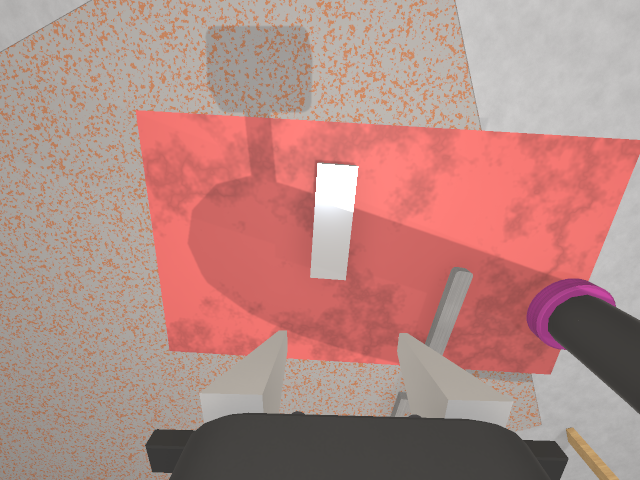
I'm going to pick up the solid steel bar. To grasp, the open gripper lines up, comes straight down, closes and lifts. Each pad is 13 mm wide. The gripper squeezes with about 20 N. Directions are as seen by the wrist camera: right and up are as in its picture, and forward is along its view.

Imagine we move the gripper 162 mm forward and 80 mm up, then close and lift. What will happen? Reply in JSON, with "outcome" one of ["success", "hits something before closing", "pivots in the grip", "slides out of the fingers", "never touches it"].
{"outcome": "success"}
